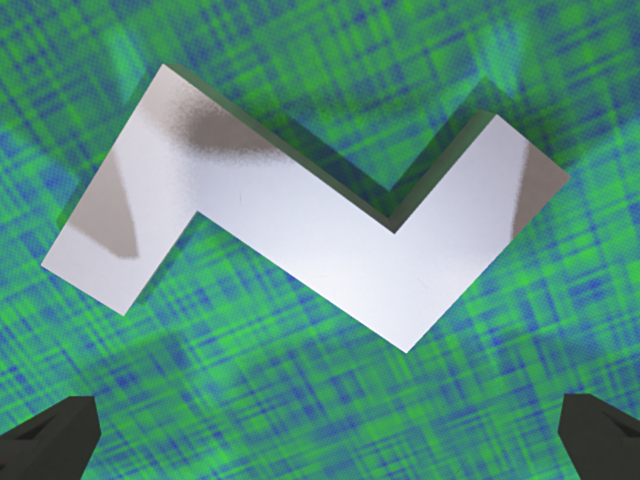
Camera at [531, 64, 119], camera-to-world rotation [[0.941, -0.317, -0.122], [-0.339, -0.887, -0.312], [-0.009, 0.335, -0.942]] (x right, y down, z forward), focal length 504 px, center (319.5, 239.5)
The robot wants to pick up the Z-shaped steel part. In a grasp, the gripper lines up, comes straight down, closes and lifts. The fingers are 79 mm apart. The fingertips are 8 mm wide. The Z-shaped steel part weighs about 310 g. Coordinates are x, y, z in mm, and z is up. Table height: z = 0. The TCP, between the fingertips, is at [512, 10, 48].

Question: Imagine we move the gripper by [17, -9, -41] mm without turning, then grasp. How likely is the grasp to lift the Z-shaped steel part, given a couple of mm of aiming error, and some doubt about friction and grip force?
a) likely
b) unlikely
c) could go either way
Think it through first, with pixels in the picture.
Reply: Open fingertips: [245, 314] and [564, 312]
Their height above the table: 7 mm
Way in: clear.
The fingers overlap it by 6 mm from their tips.
They meet a corner or a slope.
That's too steep for friction to hold.
Answer: b
